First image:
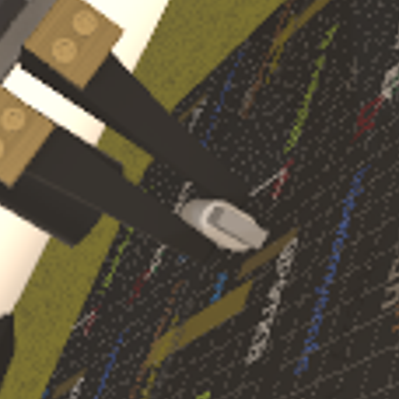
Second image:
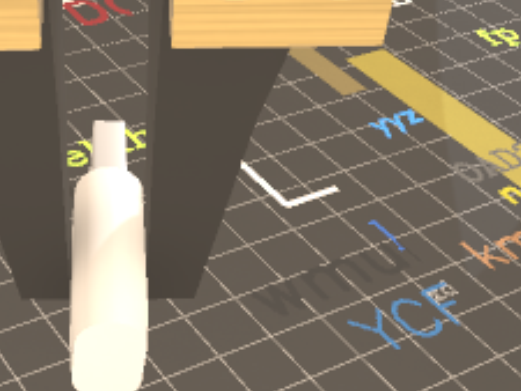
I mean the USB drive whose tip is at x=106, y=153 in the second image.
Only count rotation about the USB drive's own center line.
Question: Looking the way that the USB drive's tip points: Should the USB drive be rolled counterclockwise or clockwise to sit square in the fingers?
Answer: Counterclockwise
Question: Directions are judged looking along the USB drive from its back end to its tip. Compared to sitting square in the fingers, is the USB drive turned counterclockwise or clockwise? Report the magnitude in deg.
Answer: 5 deg clockwise
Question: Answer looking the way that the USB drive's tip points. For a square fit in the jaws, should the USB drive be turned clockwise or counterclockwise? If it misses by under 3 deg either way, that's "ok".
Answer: Counterclockwise
